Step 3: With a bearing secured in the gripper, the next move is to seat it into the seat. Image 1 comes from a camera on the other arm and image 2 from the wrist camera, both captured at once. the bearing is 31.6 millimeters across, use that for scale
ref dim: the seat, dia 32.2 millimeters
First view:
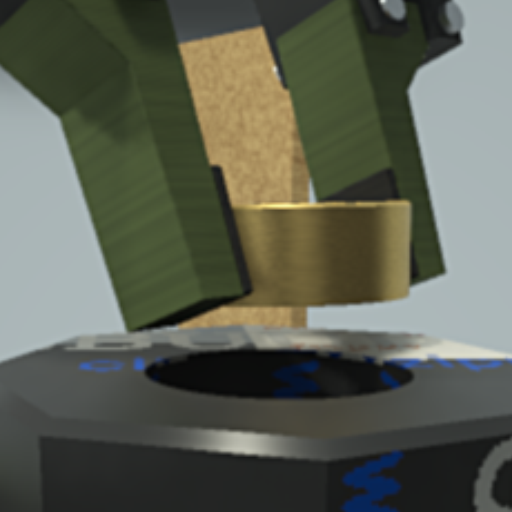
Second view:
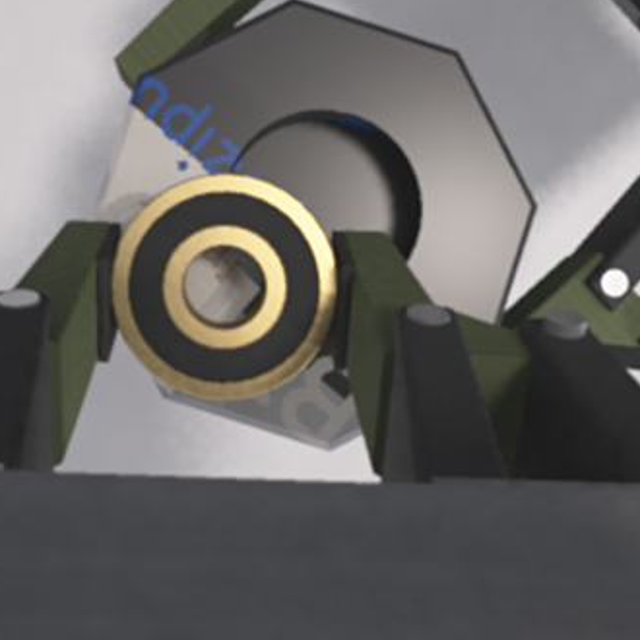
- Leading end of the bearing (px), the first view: [292, 295]
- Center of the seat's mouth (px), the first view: [278, 370]
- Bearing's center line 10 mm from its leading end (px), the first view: [291, 220]
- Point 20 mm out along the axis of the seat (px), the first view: [281, 198]
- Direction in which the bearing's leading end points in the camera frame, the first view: [0.02, 0.97, 0.25]
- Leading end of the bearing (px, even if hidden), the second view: [224, 283]
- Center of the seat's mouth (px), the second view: [322, 209]
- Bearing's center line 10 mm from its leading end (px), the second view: [224, 286]
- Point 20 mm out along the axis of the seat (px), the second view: [338, 198]
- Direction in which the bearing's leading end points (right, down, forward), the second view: [-0.01, -0.03, 1.00]
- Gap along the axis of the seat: 6.6 mm
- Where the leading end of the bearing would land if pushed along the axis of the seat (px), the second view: [224, 282]
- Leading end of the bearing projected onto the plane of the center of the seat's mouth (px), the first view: [291, 344]
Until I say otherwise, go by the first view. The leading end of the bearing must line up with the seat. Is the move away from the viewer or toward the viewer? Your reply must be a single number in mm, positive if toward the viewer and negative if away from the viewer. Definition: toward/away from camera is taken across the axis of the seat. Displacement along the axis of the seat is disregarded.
+19.5
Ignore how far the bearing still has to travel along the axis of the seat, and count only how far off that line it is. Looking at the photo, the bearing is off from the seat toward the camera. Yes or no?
No
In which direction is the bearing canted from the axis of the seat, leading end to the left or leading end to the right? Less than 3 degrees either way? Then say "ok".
ok
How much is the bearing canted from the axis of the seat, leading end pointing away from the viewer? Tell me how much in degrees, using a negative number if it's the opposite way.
-2
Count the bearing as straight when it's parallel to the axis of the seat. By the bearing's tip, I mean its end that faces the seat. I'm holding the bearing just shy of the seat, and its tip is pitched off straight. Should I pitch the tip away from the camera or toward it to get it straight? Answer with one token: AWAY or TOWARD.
AWAY
